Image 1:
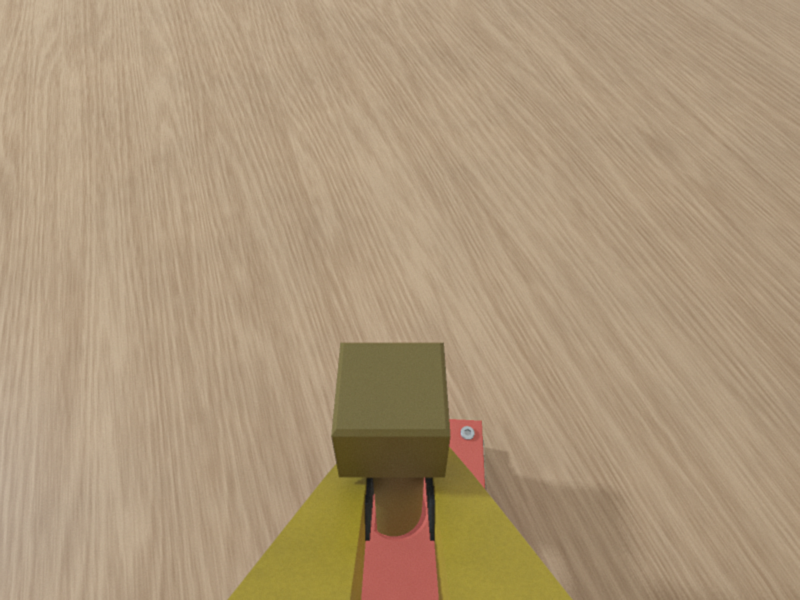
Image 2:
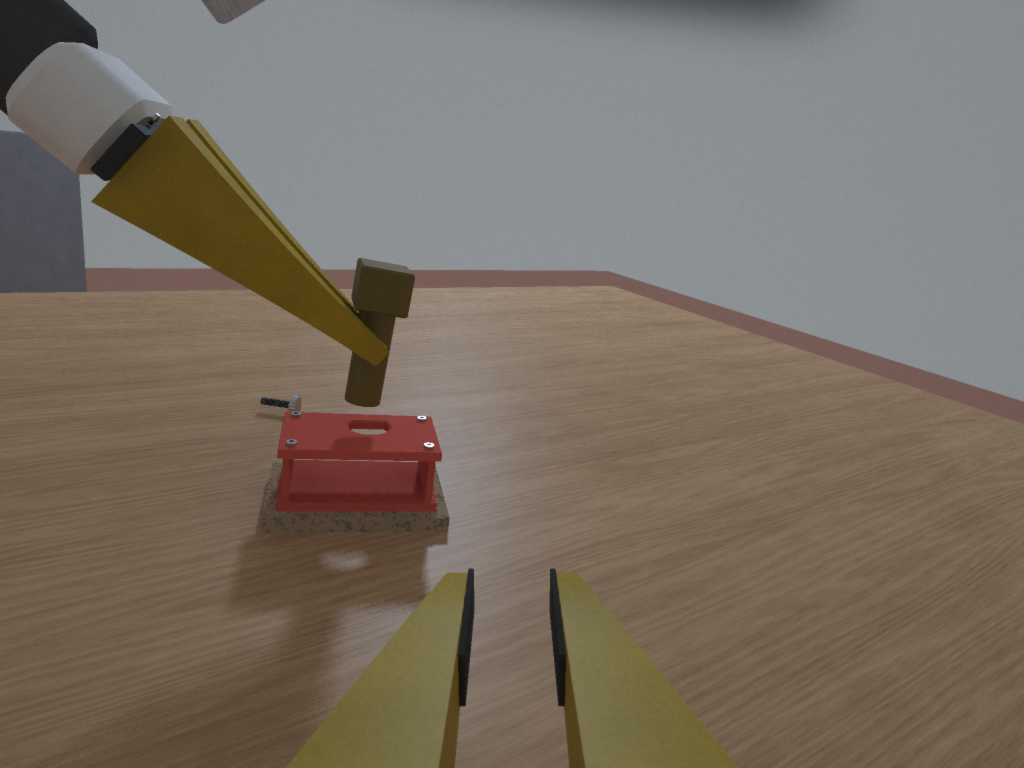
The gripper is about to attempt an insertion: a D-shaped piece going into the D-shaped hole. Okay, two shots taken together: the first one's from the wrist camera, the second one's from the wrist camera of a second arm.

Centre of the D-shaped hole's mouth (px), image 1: (397, 506)
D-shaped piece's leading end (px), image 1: (394, 507)
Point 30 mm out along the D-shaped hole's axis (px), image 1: (399, 474)
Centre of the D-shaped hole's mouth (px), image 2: (369, 425)
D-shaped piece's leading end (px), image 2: (362, 400)
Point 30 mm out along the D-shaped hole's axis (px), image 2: (373, 366)
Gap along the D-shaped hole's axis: 0.012 m
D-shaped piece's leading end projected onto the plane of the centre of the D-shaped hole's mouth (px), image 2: (360, 424)
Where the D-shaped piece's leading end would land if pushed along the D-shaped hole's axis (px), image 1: (393, 519)
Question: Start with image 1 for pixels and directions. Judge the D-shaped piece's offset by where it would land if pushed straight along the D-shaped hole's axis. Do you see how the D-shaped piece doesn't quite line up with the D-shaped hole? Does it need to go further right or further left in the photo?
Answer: It needs to go further right.
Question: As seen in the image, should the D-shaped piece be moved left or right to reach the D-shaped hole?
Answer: Right
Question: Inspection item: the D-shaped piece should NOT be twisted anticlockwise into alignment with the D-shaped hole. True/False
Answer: True
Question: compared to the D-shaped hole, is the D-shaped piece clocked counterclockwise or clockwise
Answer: counterclockwise
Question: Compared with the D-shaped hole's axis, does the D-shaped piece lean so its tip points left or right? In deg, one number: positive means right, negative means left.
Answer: 2
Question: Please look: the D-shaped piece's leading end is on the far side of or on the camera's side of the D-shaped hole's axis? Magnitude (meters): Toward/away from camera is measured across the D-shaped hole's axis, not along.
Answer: 0.004 m to the camera's side
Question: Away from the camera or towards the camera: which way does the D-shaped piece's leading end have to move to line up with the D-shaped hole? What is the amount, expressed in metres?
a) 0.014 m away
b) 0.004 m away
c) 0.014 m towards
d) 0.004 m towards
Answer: b
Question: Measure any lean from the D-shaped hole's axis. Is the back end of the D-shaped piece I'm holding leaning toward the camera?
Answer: No.
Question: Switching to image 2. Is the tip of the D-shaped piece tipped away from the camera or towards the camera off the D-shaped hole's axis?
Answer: Towards
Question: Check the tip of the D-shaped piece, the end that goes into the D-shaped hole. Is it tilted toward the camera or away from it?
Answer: Toward the camera
